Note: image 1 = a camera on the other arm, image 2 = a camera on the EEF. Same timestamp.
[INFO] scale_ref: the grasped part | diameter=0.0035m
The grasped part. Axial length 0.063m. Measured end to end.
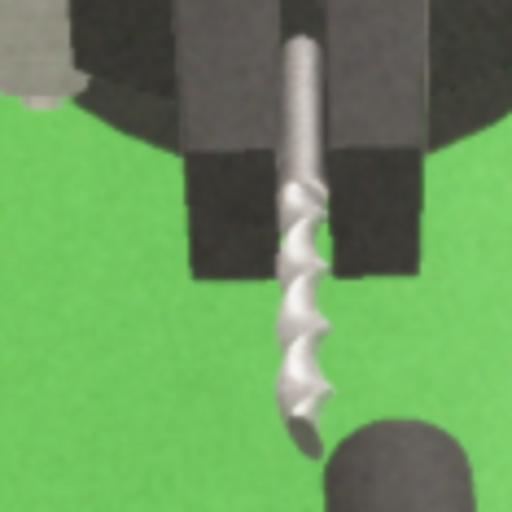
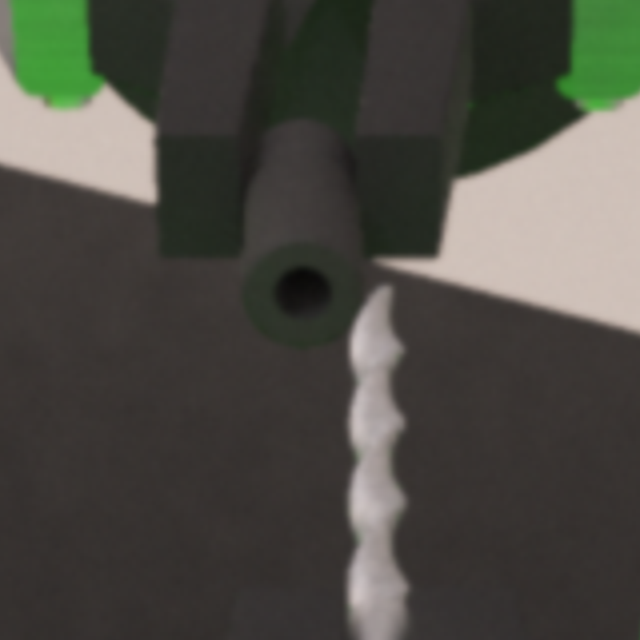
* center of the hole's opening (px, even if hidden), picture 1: (396, 475)
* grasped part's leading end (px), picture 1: (305, 437)
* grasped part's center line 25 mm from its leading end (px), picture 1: (303, 261)
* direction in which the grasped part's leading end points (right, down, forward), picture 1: [0.04, 0.51, -0.86]
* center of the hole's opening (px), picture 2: (303, 293)
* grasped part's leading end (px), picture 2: (377, 306)
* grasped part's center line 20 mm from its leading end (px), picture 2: (378, 471)
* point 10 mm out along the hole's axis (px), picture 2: (304, 353)
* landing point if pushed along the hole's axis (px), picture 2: (375, 286)
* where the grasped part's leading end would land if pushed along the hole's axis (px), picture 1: (308, 472)
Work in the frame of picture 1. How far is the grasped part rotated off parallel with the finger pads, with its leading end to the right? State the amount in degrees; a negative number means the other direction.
0.0
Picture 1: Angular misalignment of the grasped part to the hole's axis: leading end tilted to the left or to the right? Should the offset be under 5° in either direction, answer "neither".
neither
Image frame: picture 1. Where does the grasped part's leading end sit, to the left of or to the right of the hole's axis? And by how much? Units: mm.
5.1 mm left
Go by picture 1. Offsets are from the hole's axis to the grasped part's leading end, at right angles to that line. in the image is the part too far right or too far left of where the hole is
too far left
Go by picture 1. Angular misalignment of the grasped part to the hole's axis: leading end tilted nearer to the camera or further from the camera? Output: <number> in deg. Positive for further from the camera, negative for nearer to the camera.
-7.5
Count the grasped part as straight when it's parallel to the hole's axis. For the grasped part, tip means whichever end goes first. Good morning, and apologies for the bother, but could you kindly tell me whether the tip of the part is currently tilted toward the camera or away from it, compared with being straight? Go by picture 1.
Toward
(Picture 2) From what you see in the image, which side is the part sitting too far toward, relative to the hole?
The right
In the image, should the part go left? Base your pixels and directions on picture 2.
Yes
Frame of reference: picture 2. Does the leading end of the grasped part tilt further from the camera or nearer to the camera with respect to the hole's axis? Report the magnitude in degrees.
7.4° nearer
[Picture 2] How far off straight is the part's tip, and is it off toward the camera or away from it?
7.4°, toward the camera
